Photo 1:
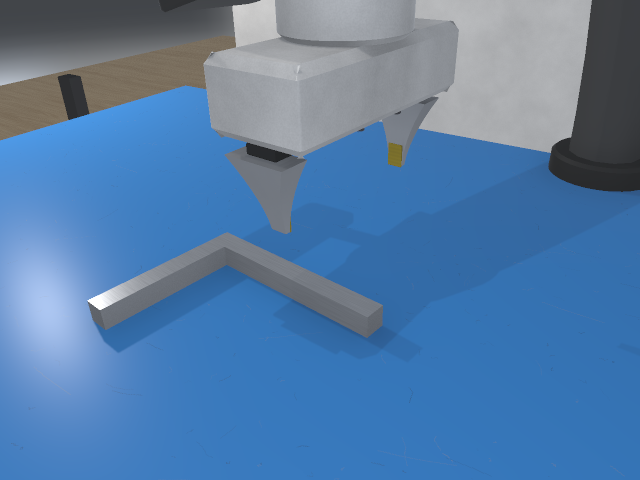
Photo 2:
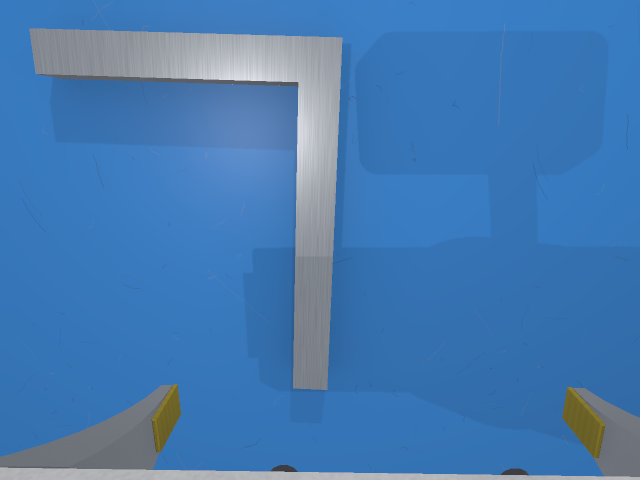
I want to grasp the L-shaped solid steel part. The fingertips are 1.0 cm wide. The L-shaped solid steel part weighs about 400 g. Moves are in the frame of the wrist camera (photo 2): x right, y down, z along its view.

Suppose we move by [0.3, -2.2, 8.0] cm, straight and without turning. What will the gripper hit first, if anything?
The table
